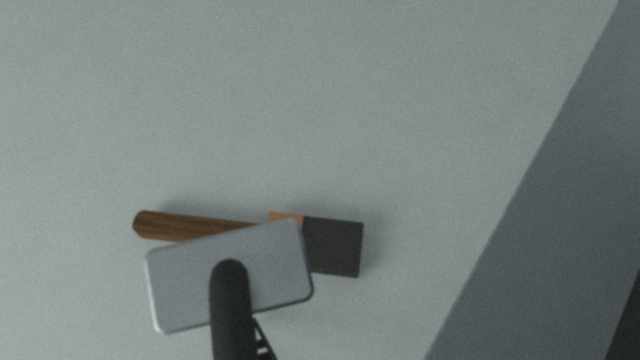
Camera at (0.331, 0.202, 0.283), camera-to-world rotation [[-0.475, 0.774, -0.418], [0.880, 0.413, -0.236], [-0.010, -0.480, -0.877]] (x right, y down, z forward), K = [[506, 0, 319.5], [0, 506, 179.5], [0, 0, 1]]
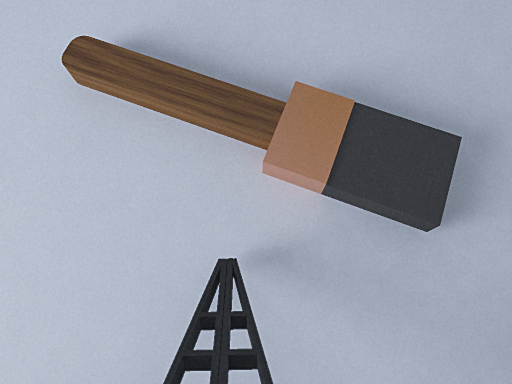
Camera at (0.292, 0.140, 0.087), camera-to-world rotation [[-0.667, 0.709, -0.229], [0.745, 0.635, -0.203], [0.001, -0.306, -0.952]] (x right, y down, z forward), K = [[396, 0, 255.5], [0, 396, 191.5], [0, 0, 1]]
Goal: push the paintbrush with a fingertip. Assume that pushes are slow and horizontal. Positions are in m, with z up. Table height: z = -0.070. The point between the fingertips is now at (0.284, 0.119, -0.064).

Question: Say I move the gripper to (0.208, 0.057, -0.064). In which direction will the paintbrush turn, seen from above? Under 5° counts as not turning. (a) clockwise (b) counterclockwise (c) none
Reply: a

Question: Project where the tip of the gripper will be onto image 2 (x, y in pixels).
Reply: (242, 45)

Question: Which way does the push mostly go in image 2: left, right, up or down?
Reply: up

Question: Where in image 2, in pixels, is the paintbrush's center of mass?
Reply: (278, 127)

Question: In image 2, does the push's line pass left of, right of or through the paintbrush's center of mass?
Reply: Left of it
